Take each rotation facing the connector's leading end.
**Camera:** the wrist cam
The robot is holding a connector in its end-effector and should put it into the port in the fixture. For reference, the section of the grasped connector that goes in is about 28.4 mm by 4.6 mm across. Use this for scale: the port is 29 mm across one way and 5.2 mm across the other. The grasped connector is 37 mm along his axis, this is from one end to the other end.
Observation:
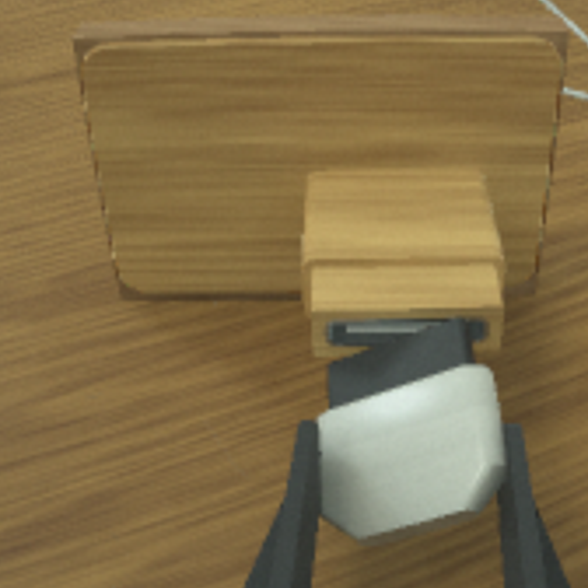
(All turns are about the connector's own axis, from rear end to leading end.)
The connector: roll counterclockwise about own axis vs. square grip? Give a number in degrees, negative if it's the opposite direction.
-26
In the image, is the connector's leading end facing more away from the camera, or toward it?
Away
